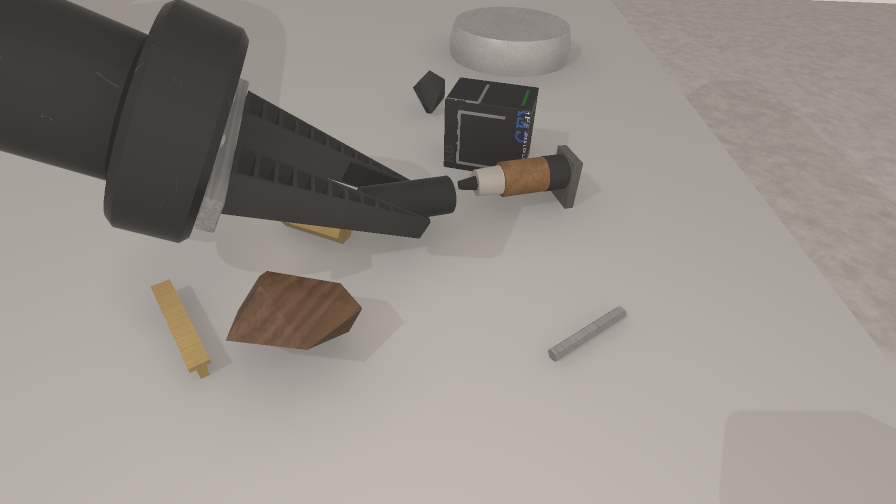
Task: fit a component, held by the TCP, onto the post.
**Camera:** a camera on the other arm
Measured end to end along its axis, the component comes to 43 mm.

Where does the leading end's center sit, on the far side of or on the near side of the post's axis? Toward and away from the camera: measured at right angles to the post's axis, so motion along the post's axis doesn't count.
Near side

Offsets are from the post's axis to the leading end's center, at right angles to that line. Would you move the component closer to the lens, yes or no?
No

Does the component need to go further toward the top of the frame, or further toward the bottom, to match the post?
Further toward the top

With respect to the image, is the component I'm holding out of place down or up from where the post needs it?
down

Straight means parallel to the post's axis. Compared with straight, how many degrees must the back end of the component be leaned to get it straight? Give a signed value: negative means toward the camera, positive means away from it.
+9°

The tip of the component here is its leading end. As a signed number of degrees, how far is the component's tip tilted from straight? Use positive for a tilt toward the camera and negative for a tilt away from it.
-9°

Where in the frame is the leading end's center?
[448, 194]

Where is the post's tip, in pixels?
[458, 185]

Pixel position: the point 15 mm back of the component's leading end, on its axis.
[419, 198]

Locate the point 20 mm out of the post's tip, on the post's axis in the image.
[419, 190]

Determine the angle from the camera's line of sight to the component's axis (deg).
67

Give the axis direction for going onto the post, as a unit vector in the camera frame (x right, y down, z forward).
[0.96, -0.16, 0.22]

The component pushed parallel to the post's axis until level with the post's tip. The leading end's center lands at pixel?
[463, 192]

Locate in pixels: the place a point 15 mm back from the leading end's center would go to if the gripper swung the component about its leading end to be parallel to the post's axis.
[418, 198]

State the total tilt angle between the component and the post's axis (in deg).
9
